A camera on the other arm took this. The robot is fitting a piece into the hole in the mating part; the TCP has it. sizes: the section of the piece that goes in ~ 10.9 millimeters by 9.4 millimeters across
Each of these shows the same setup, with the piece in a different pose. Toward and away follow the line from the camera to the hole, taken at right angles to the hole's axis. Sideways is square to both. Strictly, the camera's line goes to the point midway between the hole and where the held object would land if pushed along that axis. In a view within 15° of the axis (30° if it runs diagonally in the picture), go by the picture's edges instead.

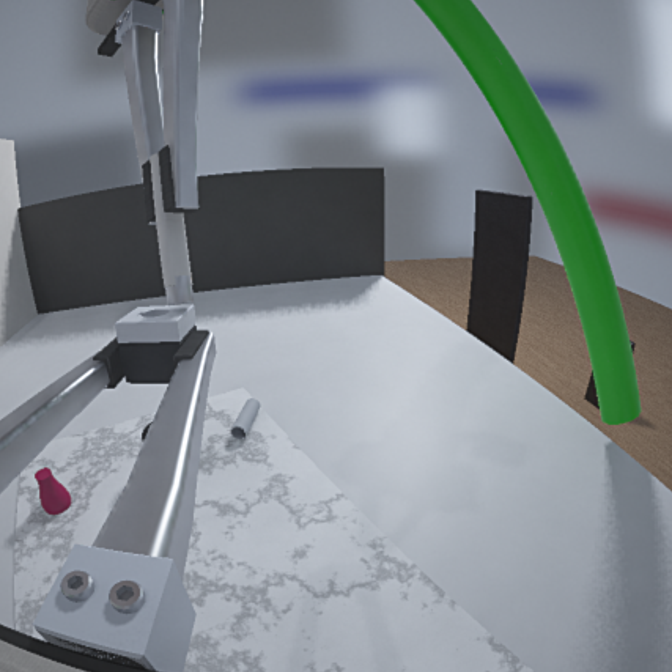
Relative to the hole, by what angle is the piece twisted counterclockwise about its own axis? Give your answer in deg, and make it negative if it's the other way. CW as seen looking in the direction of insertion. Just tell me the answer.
-28
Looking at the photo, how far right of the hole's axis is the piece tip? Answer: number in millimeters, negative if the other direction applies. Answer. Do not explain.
+10
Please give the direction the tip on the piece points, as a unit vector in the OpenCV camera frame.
[0.15, 0.98, 0.09]

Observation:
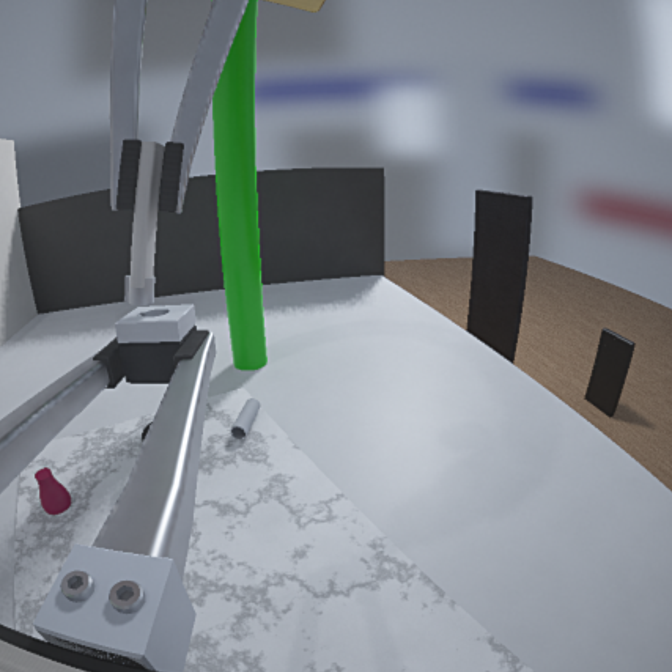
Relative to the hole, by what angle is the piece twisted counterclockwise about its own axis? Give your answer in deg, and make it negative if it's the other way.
-1
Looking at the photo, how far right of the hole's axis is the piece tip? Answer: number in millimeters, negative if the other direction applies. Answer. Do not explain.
-5
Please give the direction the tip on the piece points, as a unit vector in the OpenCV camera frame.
[-0.12, 0.95, 0.27]

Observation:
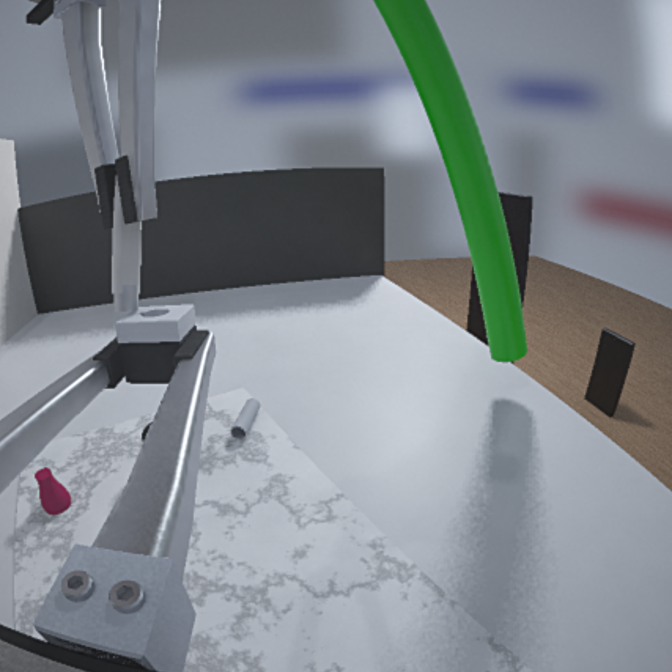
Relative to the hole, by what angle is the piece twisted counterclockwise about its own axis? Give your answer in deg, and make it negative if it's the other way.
-29
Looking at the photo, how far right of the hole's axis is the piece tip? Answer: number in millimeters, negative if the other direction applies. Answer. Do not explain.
-11
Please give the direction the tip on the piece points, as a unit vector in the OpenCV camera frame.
[-0.01, 0.99, 0.12]
